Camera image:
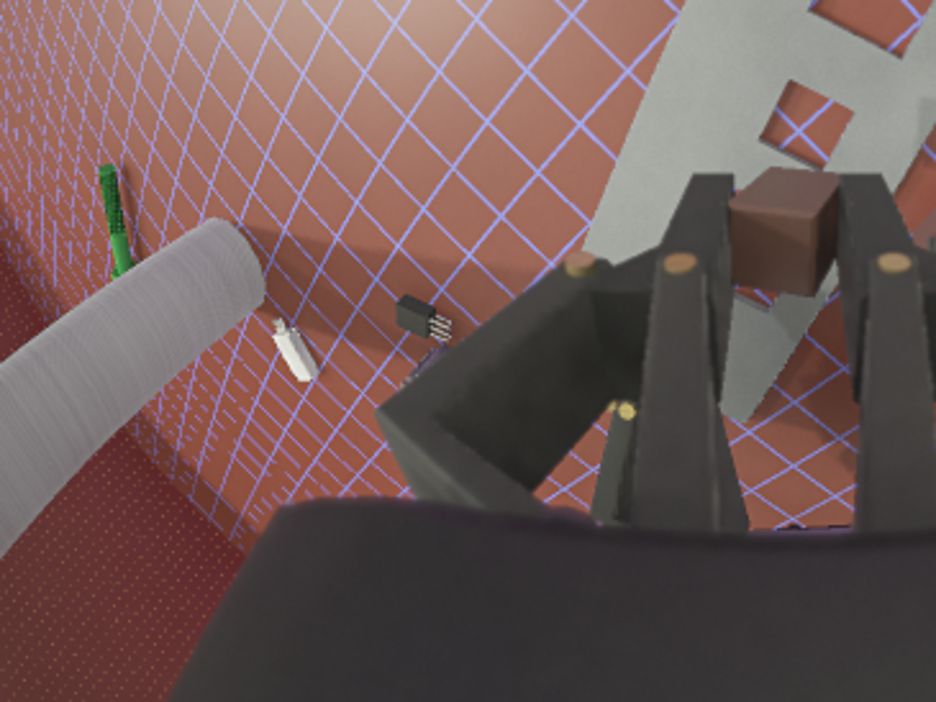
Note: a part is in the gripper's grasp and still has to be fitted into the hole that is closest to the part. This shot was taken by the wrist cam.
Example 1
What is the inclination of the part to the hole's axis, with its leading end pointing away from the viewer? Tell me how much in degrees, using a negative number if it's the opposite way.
+3
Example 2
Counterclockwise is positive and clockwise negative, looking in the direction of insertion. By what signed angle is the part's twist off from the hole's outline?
+26°
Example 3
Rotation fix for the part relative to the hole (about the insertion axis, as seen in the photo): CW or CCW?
CW
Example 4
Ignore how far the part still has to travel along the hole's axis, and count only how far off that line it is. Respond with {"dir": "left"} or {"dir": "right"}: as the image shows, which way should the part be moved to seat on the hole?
{"dir": "left"}
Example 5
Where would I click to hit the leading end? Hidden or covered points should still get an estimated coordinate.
(807, 205)
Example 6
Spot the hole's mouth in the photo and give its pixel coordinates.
(806, 127)
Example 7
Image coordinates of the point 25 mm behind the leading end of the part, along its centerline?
(772, 248)
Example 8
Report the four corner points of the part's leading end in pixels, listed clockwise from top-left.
(775, 169), (843, 175), (840, 241), (774, 233)
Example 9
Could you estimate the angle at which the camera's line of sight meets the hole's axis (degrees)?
18°
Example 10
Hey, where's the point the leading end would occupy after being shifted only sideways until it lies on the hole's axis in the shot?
(788, 201)
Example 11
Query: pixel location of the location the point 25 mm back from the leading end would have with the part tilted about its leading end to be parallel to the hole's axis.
(798, 261)
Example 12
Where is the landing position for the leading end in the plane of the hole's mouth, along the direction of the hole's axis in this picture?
(820, 130)
